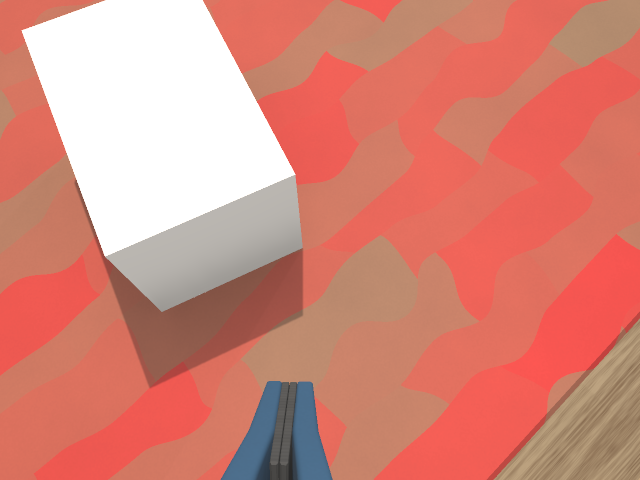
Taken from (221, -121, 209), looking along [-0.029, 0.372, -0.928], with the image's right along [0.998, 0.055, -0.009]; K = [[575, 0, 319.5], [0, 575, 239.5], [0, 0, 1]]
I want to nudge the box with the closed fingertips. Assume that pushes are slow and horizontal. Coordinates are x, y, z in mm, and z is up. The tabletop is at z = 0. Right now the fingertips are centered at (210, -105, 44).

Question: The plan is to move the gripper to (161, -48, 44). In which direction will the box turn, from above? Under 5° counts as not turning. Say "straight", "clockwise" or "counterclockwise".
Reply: clockwise
